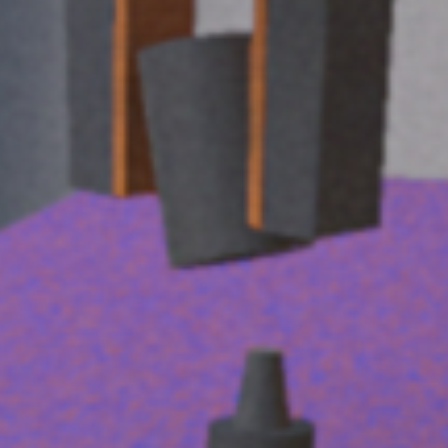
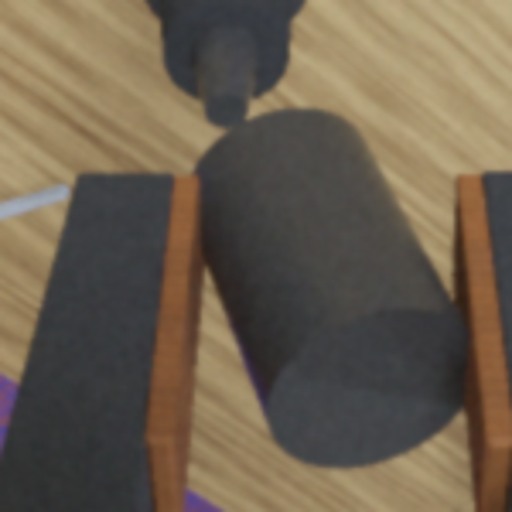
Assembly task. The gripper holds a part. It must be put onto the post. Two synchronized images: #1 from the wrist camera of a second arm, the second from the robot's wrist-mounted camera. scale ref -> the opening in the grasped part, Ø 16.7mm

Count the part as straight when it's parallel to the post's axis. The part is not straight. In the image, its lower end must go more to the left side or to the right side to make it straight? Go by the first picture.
left

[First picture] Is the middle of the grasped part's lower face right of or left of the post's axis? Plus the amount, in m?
left, 0.003 m

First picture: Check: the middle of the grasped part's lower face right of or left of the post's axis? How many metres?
left, 0.003 m

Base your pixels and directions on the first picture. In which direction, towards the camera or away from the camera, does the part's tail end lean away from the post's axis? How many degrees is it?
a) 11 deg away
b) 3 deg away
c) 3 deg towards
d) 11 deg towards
a

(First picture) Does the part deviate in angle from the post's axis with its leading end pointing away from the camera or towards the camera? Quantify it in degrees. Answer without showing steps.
towards, 11 deg

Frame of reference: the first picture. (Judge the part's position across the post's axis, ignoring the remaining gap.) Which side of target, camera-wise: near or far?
Far.

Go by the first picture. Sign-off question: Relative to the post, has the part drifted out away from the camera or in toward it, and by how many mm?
Out away from the camera, 4 mm
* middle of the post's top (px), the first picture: [264, 350]
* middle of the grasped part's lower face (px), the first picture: [242, 258]
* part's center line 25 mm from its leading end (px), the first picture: [215, 73]
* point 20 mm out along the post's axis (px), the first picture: [270, 198]
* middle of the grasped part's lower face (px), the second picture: [278, 184]
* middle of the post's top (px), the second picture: [226, 111]
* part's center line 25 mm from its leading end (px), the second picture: [359, 360]
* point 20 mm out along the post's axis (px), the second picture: [226, 241]
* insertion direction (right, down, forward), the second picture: [0.02, -0.65, 0.76]
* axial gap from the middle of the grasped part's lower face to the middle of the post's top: 0.011 m
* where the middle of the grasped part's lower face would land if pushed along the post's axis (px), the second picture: [275, 112]
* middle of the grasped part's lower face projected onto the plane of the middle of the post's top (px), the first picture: [239, 344]

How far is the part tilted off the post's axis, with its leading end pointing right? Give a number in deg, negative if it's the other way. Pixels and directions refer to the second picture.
-15
